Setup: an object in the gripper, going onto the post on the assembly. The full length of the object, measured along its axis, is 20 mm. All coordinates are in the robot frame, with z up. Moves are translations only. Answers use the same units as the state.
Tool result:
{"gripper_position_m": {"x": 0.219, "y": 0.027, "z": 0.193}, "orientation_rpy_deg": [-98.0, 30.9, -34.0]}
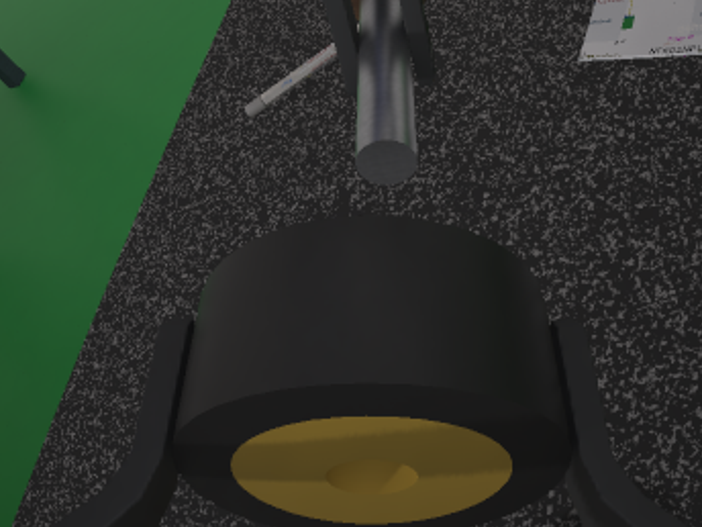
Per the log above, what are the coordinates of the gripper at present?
{"x": 0.219, "y": 0.027, "z": 0.193}
